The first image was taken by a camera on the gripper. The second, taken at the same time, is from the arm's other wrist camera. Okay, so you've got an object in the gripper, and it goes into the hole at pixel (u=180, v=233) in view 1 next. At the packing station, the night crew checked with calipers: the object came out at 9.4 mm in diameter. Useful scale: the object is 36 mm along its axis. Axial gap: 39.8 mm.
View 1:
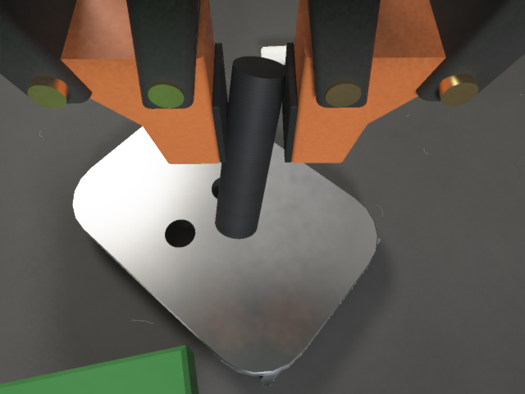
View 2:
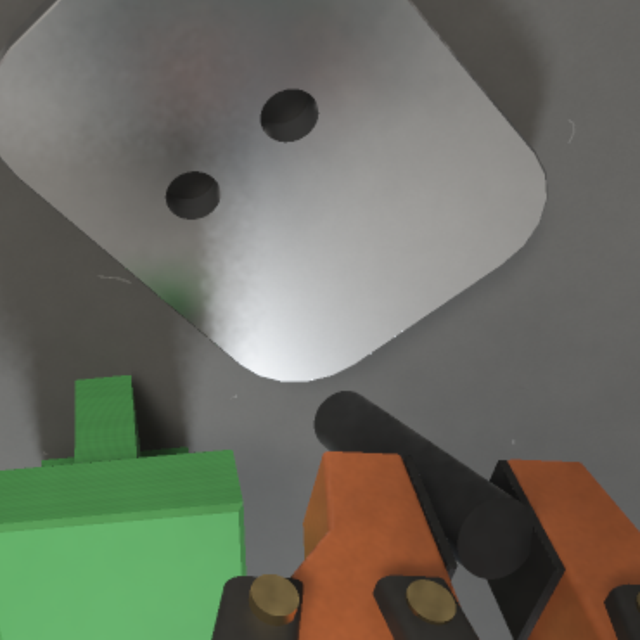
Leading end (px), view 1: [236, 224]
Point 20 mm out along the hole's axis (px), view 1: [168, 205]
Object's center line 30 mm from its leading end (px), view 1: [255, 99]
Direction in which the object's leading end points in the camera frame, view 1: [-0.15, 0.78, 0.61]
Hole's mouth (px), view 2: [193, 195]
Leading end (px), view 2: [343, 421]
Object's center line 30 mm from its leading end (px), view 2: [464, 513]
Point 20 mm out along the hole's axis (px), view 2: [206, 257]
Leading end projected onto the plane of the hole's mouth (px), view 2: [289, 271]
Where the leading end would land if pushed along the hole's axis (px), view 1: [242, 277]

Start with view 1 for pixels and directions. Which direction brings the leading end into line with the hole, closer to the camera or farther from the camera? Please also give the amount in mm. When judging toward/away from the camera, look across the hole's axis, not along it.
Farther, 20.3 mm

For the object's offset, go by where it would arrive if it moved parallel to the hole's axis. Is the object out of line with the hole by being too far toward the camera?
Yes

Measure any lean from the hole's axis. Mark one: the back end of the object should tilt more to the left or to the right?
left

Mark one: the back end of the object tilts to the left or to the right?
right

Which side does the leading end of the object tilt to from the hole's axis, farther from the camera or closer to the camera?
Closer

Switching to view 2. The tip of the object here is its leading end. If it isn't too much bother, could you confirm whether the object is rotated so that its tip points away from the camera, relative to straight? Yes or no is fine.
Yes

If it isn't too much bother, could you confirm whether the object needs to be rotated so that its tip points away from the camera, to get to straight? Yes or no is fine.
No
